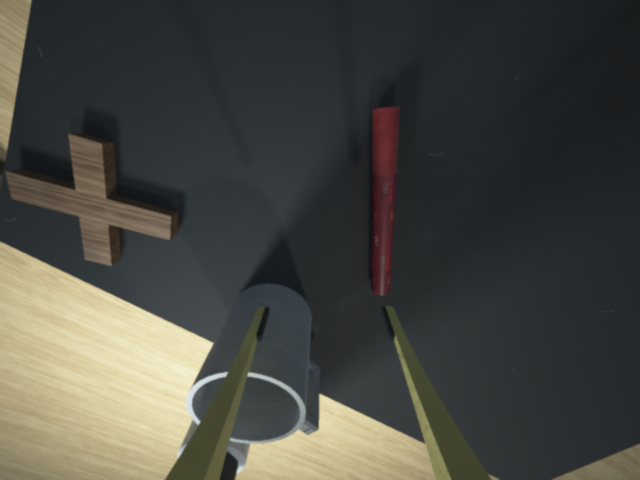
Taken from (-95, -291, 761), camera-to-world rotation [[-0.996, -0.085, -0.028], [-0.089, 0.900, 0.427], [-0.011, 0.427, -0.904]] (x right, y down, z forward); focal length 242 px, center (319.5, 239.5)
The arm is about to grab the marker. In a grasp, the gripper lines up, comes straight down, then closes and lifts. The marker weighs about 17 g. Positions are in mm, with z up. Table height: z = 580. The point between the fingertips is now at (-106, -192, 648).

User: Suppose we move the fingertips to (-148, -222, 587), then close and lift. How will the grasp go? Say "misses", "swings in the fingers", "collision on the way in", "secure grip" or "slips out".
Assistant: secure grip
